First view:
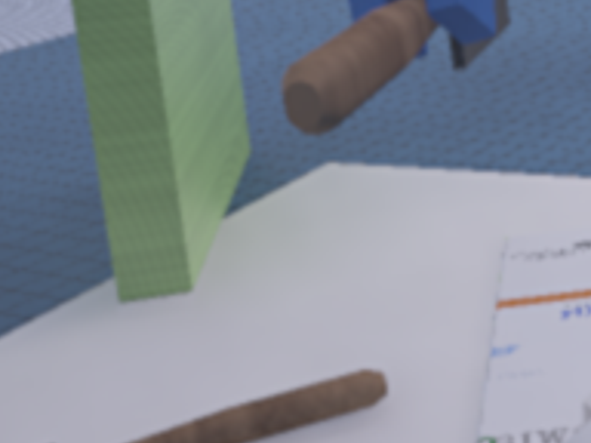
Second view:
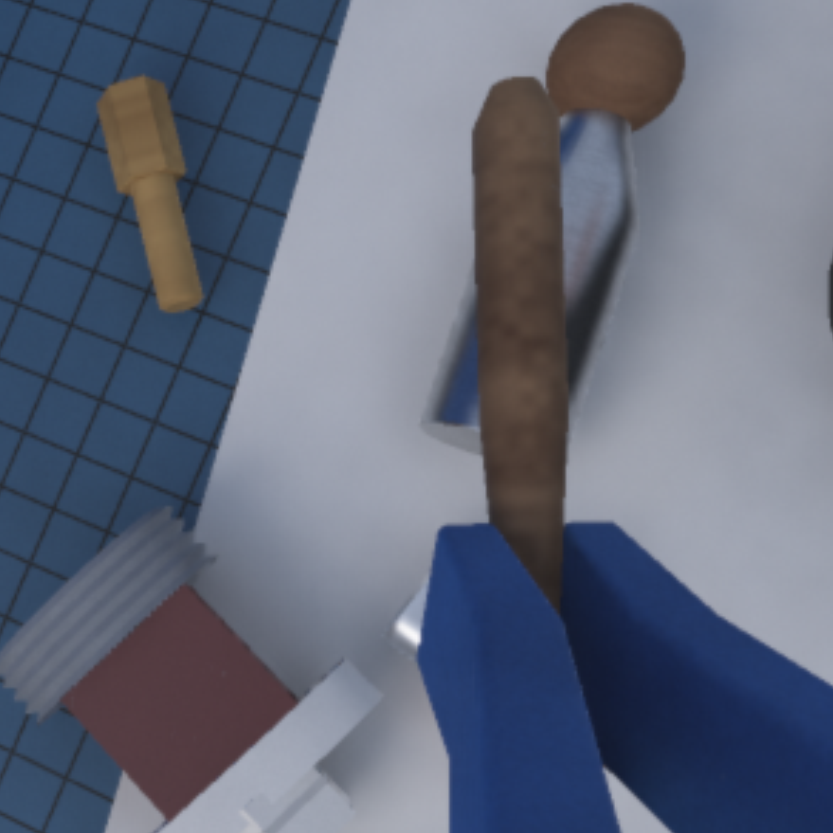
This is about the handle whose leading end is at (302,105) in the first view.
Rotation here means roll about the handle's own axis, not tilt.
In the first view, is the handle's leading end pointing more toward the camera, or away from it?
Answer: Toward
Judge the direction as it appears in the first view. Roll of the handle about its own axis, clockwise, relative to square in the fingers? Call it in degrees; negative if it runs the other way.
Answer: 10
